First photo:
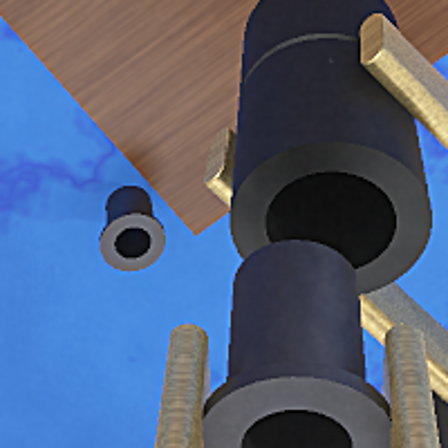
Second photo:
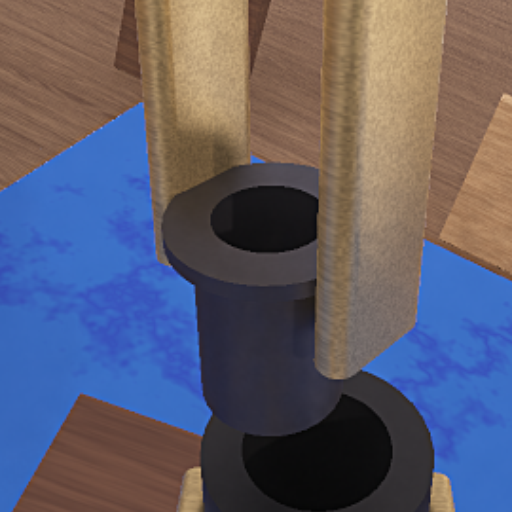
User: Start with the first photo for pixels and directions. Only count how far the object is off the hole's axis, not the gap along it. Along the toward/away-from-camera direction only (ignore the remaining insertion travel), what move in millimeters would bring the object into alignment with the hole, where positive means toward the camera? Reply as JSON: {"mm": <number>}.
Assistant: {"mm": 2.4}

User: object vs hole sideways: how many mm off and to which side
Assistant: 5.1 mm, left

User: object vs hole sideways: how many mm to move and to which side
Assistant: 5.1 mm, right
